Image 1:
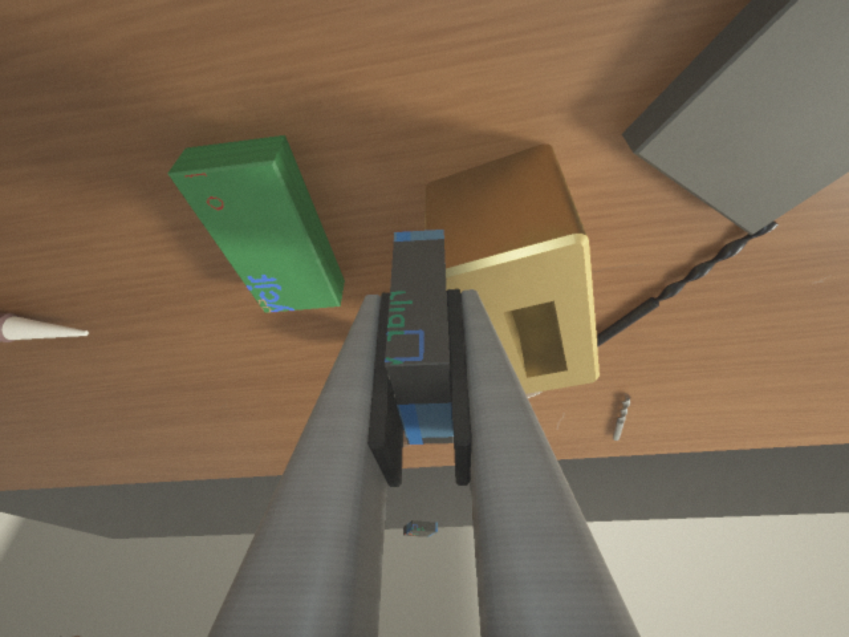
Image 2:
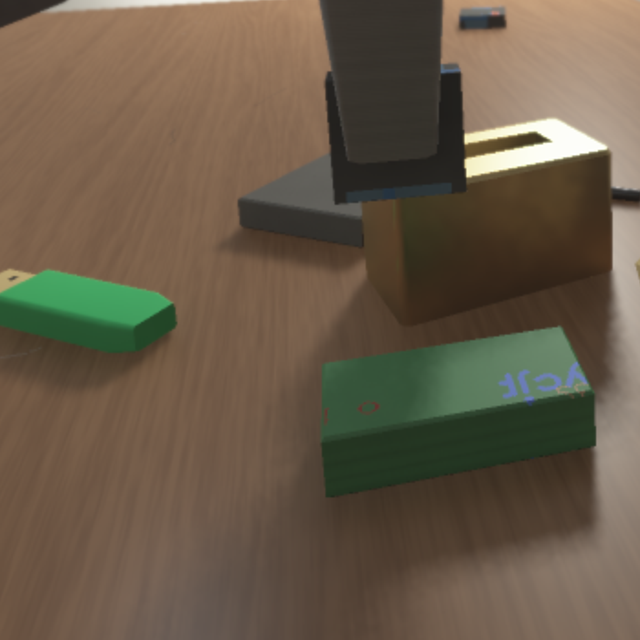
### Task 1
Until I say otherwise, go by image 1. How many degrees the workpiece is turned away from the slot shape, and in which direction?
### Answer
17° clockwise
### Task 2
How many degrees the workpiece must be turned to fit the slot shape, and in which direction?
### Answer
17° counterclockwise
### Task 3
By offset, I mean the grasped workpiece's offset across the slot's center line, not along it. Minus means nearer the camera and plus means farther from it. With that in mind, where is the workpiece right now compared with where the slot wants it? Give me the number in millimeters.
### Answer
-25.1 mm
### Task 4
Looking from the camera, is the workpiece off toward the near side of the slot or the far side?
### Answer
Near side
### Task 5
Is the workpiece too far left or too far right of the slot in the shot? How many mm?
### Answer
Left, 22.2 mm
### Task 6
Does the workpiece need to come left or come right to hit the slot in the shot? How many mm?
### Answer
Right, 22.2 mm
